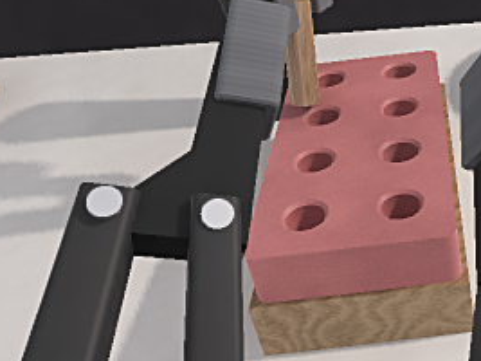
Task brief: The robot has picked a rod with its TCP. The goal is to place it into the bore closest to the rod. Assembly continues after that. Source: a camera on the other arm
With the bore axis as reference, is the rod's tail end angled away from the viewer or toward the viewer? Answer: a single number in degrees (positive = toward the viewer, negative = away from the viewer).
-9.5
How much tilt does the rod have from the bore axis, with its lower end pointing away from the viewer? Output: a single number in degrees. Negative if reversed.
-9.5
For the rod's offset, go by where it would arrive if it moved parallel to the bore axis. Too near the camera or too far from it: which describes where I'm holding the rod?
Too far from it.
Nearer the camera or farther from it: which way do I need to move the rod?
Nearer the camera.
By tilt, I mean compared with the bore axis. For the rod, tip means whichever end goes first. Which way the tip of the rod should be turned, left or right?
It should be turned to the right.
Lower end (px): (305, 101)
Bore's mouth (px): (322, 115)
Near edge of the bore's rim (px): (324, 123)
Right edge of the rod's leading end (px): (320, 99)
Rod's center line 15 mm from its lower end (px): (301, 66)
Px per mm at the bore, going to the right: 2.5
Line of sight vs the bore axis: 60.3°
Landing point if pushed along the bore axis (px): (307, 110)
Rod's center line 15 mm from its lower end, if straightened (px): (298, 68)
